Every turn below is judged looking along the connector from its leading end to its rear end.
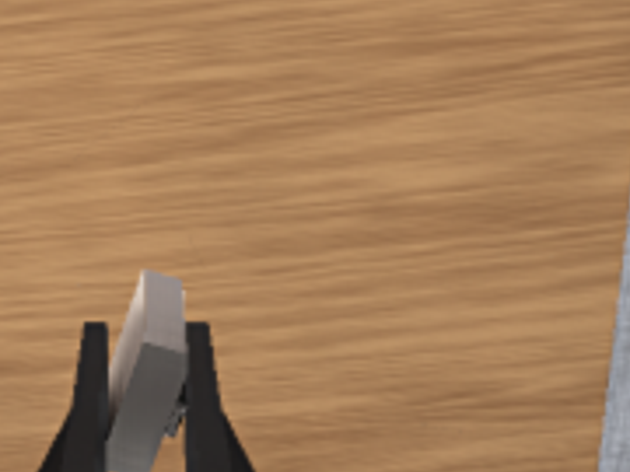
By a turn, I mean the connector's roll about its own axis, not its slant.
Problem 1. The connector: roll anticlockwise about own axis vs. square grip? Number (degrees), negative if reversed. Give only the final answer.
+18
